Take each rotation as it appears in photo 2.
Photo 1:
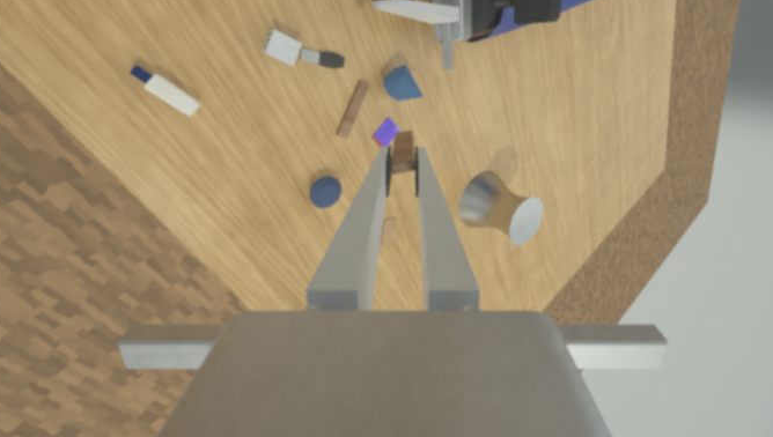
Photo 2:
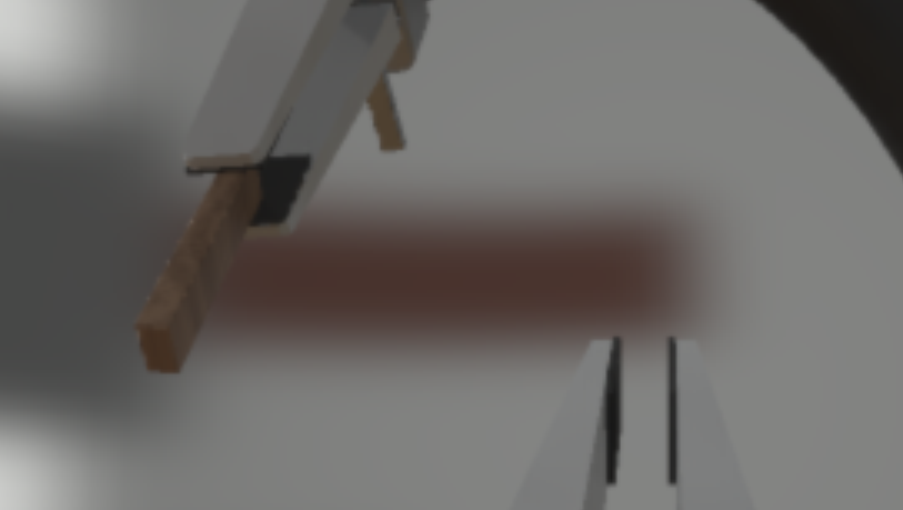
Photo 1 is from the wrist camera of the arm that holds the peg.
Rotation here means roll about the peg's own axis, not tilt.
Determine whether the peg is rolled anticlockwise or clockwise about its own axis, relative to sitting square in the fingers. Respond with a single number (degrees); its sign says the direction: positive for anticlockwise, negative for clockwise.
-12

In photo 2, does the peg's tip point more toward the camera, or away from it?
toward

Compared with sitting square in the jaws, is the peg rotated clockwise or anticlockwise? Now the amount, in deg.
clockwise, 12°
